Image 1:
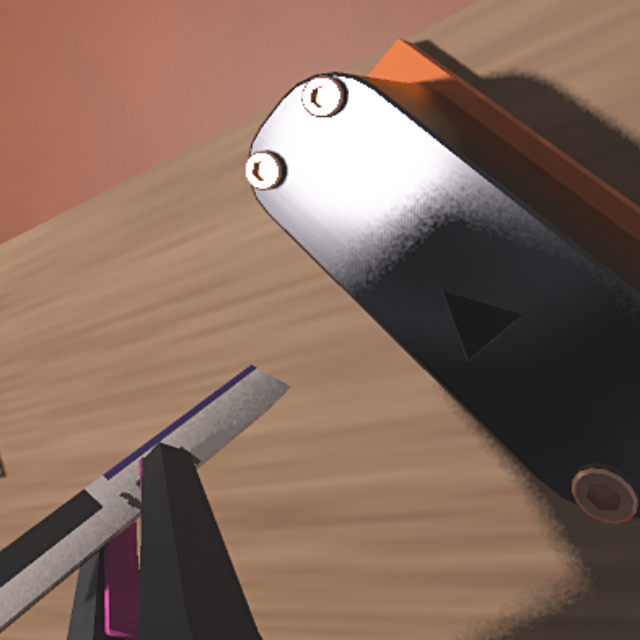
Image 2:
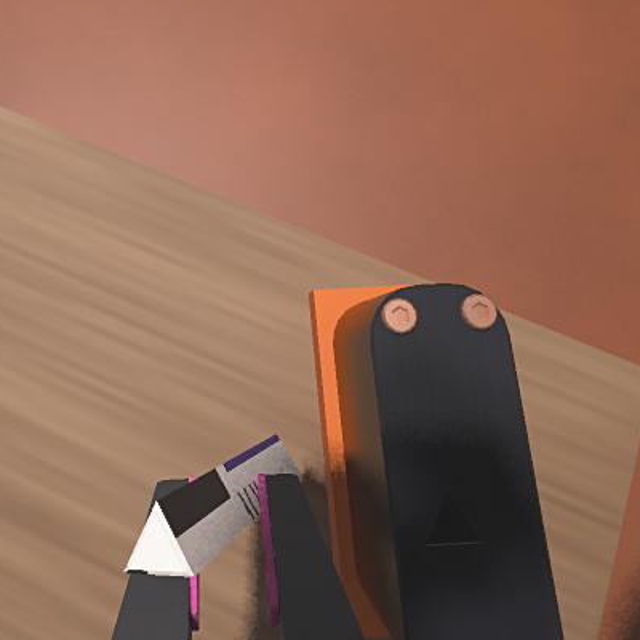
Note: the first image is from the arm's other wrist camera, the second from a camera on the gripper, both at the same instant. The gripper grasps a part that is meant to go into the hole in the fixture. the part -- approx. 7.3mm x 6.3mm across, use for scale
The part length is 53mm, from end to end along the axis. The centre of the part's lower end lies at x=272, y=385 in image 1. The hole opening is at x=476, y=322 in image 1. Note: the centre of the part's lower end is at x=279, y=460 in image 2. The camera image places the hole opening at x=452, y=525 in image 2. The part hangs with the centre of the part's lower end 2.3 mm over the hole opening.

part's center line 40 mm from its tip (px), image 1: x=64, y=551
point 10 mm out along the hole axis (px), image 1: x=459, y=343
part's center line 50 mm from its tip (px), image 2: x=166, y=543
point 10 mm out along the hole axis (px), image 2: x=475, y=542
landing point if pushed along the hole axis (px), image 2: x=278, y=458
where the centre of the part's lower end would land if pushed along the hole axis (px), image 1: x=279, y=380

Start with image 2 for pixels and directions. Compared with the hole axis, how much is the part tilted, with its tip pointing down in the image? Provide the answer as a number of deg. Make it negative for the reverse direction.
-0.6

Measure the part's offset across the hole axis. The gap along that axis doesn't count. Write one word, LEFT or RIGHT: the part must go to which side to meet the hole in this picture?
RIGHT

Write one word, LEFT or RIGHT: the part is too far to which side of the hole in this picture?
LEFT

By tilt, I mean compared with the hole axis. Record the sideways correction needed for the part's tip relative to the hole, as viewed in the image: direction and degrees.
Left, 17.8°

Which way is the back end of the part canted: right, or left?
It's canted left.

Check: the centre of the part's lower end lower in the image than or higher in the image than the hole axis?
higher

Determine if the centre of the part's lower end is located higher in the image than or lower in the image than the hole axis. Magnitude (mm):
higher, 10.3 mm

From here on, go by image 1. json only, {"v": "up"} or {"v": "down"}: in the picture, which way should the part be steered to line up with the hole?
{"v": "up"}

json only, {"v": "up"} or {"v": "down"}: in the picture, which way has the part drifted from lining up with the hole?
{"v": "down"}

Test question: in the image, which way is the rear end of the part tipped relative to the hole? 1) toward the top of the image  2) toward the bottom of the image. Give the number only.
2

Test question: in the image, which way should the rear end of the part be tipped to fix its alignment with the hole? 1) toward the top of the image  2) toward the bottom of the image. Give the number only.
1

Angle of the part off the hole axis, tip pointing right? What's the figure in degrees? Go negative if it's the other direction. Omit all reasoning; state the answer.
+11.4

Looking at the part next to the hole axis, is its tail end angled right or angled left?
left
